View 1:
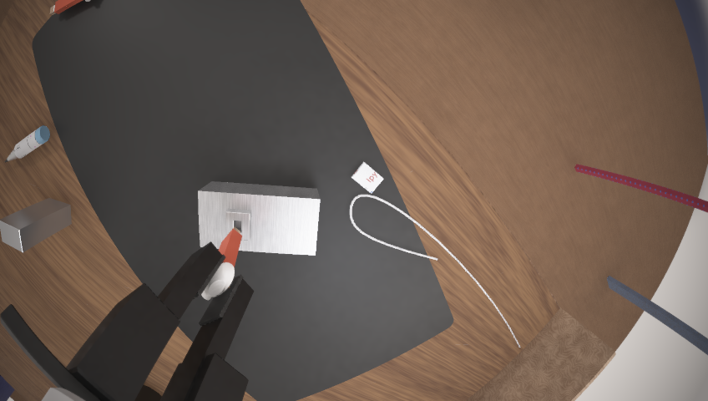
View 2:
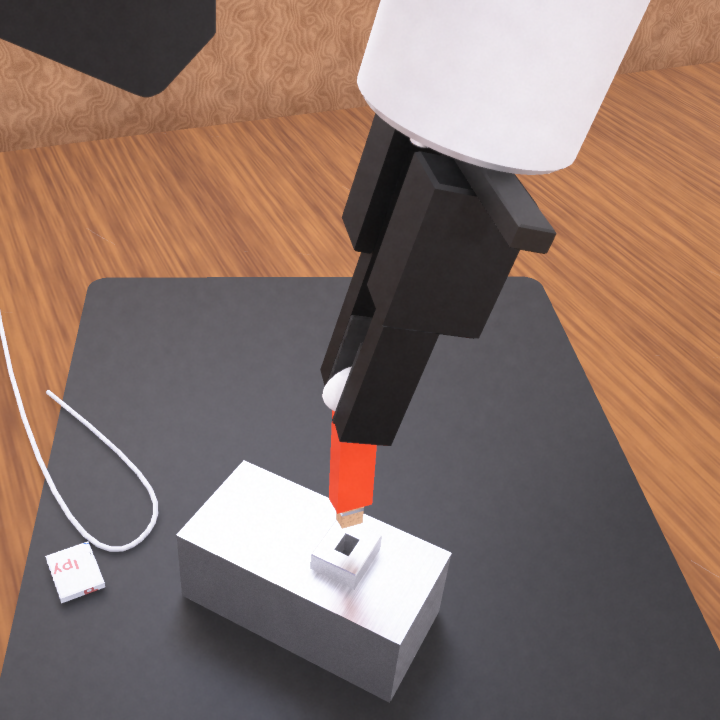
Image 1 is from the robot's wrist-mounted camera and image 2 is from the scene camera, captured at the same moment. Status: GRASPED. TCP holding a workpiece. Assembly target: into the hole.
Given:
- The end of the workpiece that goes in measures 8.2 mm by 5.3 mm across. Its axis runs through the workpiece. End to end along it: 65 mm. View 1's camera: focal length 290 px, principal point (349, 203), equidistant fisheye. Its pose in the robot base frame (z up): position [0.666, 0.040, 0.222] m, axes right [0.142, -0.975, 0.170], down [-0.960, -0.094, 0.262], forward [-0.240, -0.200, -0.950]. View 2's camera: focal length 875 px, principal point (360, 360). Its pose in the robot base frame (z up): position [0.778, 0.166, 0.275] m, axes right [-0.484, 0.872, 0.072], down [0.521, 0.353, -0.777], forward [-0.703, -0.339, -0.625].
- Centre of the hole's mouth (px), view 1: (237, 226)
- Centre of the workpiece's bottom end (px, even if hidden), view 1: (233, 232)
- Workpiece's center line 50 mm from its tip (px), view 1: (221, 272)
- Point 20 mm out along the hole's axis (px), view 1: (231, 236)
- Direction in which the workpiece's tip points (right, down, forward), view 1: [-0.22, -0.33, 0.92]
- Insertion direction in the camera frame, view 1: [-0.17, -0.26, 0.95]
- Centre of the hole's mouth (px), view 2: (347, 544)
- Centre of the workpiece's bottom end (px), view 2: (349, 521)
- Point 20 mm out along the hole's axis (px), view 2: (350, 507)
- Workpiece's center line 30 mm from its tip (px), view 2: (353, 456)
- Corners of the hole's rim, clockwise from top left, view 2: (345, 533), (359, 539), (348, 556), (334, 549)
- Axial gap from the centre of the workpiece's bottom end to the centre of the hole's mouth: 13 mm
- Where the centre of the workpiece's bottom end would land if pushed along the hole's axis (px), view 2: (346, 544)
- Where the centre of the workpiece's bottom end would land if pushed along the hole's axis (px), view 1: (237, 226)
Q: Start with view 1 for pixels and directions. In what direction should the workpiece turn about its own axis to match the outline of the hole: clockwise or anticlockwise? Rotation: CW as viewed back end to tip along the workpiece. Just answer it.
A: Anticlockwise
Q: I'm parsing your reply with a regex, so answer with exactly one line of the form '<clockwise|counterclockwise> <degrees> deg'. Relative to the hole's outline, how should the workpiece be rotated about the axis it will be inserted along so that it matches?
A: counterclockwise 39 deg
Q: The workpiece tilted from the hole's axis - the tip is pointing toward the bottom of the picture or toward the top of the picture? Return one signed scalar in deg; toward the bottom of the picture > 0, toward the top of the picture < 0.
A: -4
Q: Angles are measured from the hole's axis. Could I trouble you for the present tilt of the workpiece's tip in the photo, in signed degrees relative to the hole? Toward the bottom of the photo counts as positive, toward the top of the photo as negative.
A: -4°
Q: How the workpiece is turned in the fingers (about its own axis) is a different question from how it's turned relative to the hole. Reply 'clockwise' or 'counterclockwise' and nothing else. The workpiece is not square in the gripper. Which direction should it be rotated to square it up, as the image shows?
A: clockwise
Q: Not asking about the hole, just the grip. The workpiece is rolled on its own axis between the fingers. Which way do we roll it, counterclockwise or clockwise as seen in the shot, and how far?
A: Clockwise, 12°
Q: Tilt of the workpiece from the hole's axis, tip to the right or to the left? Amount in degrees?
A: Left, 3°
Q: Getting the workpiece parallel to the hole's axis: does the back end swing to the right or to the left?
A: Left
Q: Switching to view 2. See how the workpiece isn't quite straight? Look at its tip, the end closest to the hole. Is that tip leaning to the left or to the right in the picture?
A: Right
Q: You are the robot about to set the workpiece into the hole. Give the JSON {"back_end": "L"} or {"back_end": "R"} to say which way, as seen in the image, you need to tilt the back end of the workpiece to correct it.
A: {"back_end": "R"}
